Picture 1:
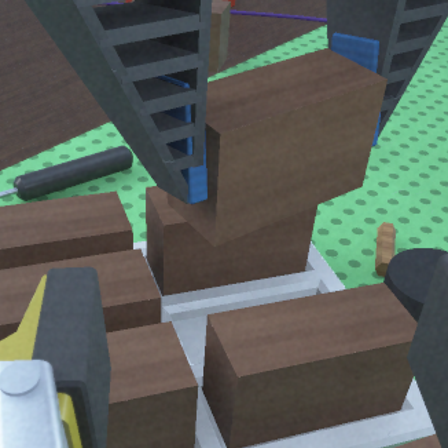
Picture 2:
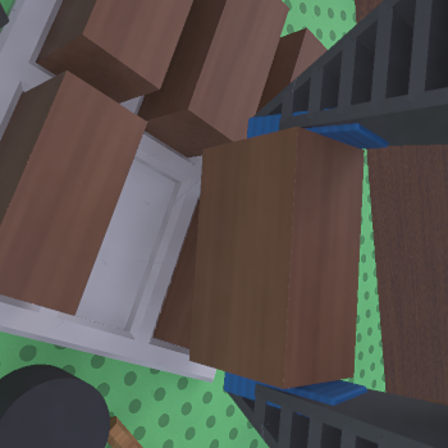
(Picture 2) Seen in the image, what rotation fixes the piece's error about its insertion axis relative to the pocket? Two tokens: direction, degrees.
clockwise 16
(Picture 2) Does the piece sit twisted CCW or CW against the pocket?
It sits twisted 16° CCW.
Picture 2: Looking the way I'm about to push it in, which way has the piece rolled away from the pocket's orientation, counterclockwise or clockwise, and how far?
Counterclockwise, 16°.
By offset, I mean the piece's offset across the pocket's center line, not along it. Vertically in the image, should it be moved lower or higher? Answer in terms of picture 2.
Higher
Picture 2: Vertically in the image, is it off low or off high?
Low
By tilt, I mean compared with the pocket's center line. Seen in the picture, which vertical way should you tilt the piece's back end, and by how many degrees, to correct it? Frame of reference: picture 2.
Down, 2°
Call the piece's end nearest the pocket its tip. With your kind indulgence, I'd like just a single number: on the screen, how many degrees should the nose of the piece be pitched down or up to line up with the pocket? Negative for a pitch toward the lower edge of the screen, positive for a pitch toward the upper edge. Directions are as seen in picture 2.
+2°
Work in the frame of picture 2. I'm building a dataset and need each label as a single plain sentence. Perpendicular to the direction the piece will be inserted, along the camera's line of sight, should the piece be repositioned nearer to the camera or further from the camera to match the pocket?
It should be repositioned nearer to the camera.
